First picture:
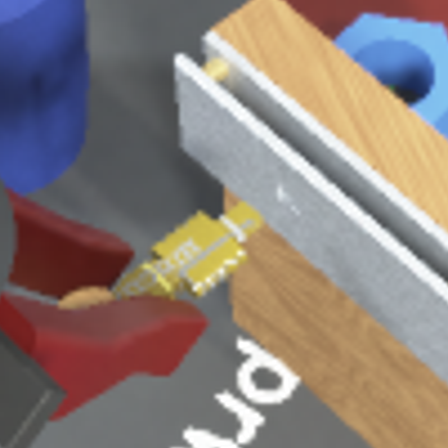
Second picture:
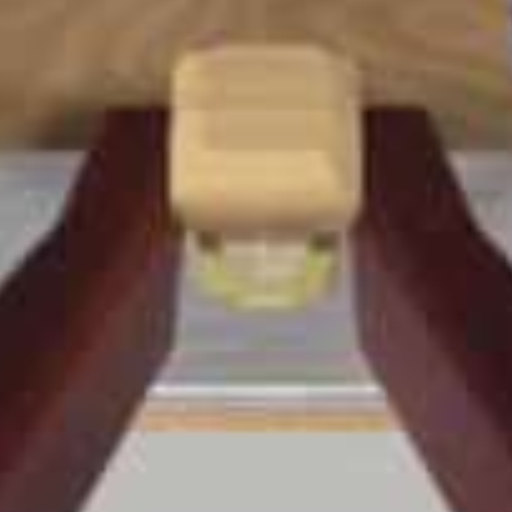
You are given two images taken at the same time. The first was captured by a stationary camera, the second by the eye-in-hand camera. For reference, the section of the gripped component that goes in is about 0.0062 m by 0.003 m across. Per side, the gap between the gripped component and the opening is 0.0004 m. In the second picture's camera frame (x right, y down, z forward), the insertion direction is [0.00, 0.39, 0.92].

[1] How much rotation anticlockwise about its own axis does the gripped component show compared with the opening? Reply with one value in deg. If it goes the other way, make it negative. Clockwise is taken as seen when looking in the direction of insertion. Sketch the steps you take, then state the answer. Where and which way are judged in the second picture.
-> Across its leading end, its midline runs from [239, 296] to [292, 296]
Matched to the opening, that would run from [239, 296] to [292, 296]
So it's rolled about 0°
Answer: 0
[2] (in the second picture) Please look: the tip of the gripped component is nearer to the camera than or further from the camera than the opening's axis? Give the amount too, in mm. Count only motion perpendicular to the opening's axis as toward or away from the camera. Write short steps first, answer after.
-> The second picture: leading end at [266, 296], opening at [271, 277]
The first picture: leading end at [253, 212], opening at [287, 198]
Let g be the gap along the axis, d the offset away from the second picture's camera, and s the offset to the right in the second picture
s ≈ -0.7 mm
In the second picture it looks -2.3 mm out along the axis: 0.3 g + 0.95 d + 0.01 s = -2.3
In the first picture it looks 7.6 mm out along the axis: 0.92 g + 0.34 d + 0.18 s = 7.6
Solving: g = 10.5 mm, d = -5.7 mm
Answer: nearer, 5.7 mm
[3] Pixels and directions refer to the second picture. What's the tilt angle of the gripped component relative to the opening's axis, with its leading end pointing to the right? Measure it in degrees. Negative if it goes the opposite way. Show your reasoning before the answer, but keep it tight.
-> Leading end at [266, 296]
50 mm back along its center line: [266, 123]
If it were straight, that would be at [266, 123]
The difference has a component of 0.0 px to the right
At about 12.12 px/mm, that's 0.0 / 12.12 = 0.0 mm
Its rear end leans asin(0.0 / 50) = 0° that way
Answer: 0
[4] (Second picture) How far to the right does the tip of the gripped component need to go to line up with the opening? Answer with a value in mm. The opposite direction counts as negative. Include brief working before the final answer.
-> Leading end at [266, 296], opening at [271, 277]
Gap along the axis ≈ 10.5 mm
Pushed straight in, it lands at [266, 319]
Its miss has a component of 5.4 px to the left
Scale that way ≈ 7.86 px/mm
Offset = 5.4 / 7.86 = 0.7 mm
Answer: +0.7
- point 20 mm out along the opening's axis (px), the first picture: [220, 250]
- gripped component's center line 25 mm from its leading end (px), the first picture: [167, 278]
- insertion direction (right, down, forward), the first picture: [0.72, -0.61, 0.33]
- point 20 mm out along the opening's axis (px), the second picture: [272, 224]
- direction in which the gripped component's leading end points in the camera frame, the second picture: [0.00, 0.39, 0.92]
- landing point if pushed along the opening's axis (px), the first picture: [289, 185]
